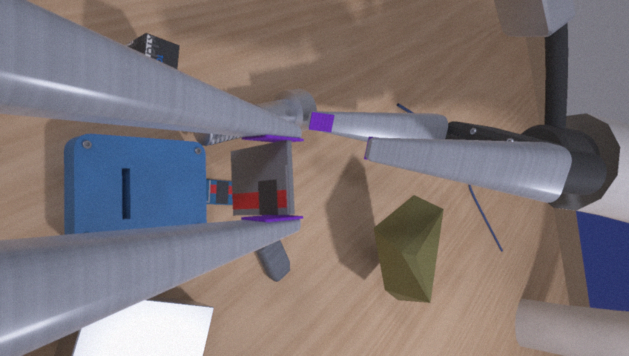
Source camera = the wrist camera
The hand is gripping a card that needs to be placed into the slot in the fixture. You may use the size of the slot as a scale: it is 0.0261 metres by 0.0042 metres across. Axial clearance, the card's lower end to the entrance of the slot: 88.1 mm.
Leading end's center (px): [233, 183]
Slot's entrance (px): [126, 193]
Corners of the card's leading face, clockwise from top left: [230, 151], [234, 151], [237, 215], [232, 215]
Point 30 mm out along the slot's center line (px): [153, 193]
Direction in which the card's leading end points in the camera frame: [-0.71, 0.07, 0.70]
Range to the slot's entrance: 23.6 cm
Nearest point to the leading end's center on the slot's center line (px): [227, 191]
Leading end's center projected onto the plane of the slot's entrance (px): [131, 187]
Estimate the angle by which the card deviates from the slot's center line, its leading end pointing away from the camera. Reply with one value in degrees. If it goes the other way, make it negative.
2
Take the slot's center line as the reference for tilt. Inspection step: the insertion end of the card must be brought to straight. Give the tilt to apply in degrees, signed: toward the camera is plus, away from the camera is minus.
2°
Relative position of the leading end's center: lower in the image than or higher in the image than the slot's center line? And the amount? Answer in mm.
Higher, 3.0 mm
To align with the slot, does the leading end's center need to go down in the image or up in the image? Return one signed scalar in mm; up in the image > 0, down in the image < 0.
-3.0
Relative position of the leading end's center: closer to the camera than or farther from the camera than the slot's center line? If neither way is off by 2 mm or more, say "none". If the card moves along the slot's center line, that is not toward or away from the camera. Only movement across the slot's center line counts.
Farther
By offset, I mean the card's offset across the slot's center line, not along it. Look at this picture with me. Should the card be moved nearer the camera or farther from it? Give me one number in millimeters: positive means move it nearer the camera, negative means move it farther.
+3.0 mm
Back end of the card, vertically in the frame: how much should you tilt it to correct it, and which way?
2°, down
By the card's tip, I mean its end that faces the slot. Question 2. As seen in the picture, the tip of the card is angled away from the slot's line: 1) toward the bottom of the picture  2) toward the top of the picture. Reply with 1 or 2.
1
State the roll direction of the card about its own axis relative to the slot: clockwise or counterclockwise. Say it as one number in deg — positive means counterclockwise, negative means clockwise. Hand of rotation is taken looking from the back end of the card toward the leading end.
0
